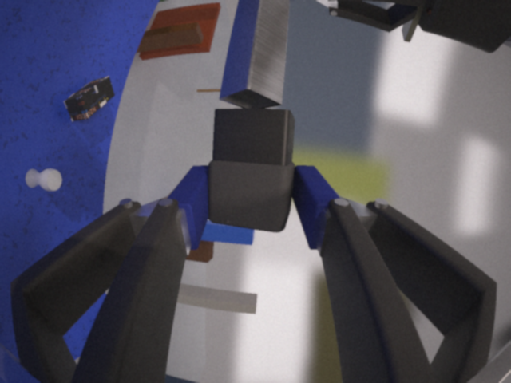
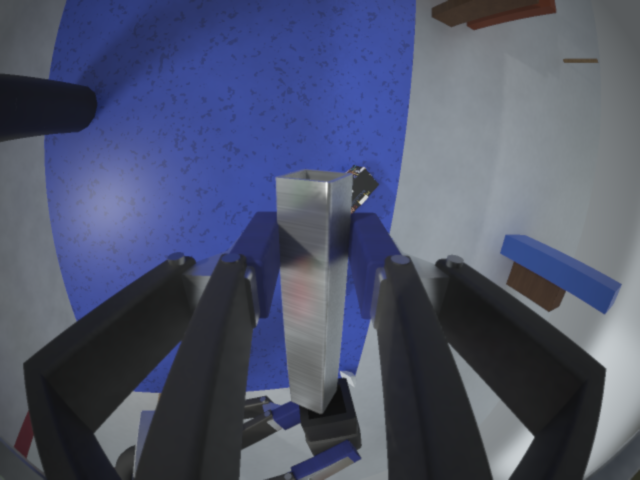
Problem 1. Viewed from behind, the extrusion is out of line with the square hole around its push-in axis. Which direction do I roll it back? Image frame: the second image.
Counterclockwise
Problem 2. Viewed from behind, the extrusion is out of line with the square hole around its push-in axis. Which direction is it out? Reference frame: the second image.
Clockwise
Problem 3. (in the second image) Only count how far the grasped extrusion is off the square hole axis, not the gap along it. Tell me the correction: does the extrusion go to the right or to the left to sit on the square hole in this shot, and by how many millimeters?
To the right, 5 millimeters
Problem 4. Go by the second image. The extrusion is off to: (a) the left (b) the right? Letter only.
a
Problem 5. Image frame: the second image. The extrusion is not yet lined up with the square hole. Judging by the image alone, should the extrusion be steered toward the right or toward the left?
Toward the right
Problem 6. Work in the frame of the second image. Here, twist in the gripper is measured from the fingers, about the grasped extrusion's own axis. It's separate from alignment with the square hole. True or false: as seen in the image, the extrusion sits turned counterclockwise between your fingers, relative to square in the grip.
False
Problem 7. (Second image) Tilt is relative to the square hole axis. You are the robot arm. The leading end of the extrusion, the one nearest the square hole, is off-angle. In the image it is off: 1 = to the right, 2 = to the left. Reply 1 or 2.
2
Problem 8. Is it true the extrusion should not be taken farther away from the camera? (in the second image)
Yes
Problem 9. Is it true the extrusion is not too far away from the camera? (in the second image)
No
